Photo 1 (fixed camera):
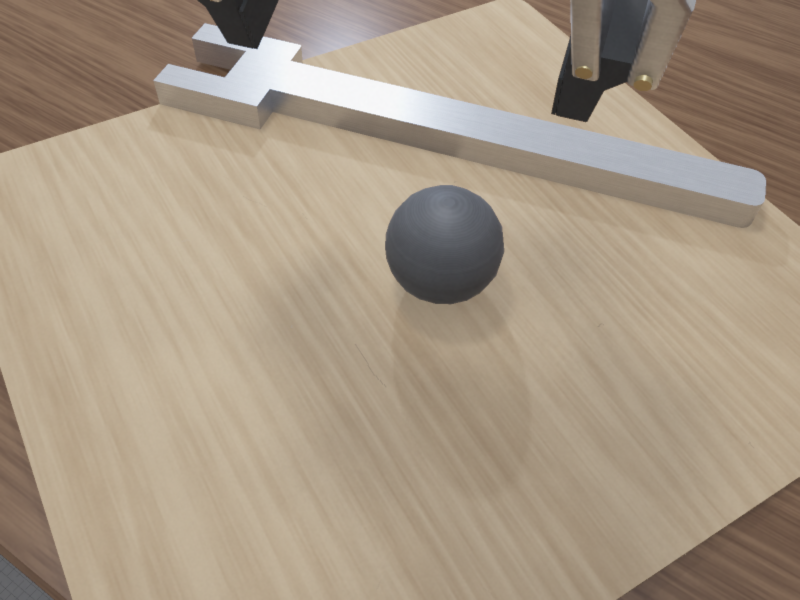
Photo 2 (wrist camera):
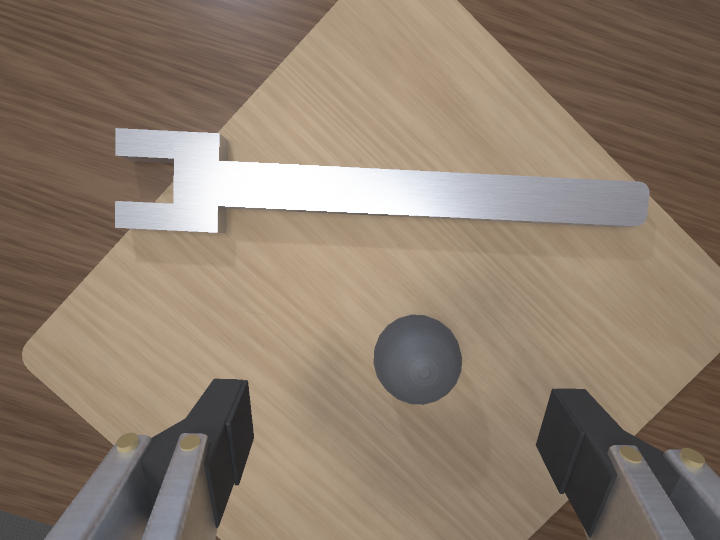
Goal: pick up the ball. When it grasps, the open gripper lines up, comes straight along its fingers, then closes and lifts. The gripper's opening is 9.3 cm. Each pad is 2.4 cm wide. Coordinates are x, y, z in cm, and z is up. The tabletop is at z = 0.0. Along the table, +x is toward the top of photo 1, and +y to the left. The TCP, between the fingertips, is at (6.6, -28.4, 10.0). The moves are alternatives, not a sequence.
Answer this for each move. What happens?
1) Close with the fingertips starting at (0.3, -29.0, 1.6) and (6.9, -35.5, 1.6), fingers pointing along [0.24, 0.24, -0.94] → A finger catches its edge, and pushes it aside.
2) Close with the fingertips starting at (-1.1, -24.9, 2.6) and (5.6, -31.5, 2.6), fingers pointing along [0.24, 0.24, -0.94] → A finger hits the ball on the way in.
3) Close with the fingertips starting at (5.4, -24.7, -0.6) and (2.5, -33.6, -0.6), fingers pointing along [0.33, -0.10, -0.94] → A finger hits the table on the way in.
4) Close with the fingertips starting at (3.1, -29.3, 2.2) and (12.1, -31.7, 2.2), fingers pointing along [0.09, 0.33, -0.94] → It's held firmly, and lifts cleanly.
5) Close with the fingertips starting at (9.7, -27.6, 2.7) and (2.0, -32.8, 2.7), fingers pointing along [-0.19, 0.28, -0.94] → It's held firmly, and lifts cleanly.
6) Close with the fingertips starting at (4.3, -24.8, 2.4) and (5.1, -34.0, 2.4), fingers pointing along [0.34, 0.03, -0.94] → It's held firmly, and lifts cleanly.
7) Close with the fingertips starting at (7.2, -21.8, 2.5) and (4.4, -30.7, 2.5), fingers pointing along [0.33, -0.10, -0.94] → A finger hits the ball on the way in.
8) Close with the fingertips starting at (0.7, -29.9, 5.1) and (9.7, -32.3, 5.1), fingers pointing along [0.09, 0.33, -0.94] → The fingers miss it, and close on air.
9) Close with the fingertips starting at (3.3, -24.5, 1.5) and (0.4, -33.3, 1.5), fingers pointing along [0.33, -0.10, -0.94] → The fingers miss it, and close on air.
